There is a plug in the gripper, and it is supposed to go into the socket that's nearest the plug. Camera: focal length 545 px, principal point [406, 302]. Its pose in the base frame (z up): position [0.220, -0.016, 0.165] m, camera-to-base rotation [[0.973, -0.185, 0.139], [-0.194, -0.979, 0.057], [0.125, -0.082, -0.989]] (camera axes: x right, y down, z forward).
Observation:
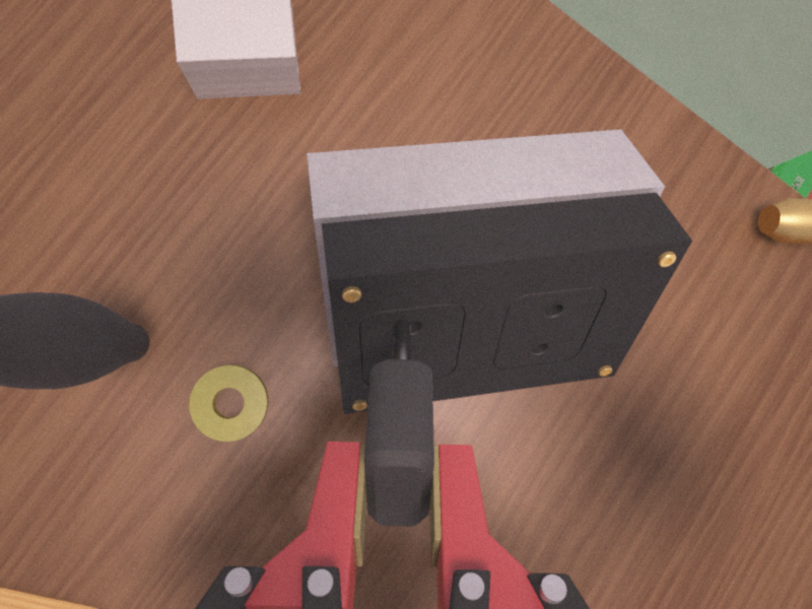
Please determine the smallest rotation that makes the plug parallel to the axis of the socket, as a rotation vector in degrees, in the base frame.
[5, 6, 9]
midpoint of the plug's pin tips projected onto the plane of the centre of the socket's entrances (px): [400, 339]
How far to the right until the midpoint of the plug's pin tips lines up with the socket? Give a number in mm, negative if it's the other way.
2.5
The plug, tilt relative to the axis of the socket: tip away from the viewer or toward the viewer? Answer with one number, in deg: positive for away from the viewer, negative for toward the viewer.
6
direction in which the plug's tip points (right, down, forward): [0.01, -0.71, 0.71]
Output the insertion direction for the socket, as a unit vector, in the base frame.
[0.06, 0.81, -0.59]
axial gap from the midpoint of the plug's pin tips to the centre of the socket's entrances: 2.6 mm
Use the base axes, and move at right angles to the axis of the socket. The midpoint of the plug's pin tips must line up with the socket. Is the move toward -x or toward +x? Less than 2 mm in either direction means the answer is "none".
+x
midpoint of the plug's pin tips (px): [402, 346]
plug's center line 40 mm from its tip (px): [398, 480]
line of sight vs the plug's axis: 50 degrees
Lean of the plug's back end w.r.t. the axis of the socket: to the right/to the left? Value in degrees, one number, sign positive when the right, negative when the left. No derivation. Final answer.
-10
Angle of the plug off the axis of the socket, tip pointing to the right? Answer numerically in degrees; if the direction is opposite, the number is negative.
10
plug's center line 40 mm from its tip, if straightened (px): [430, 484]
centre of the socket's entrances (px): [411, 348]
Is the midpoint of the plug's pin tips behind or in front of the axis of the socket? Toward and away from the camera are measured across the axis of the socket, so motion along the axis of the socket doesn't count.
in front
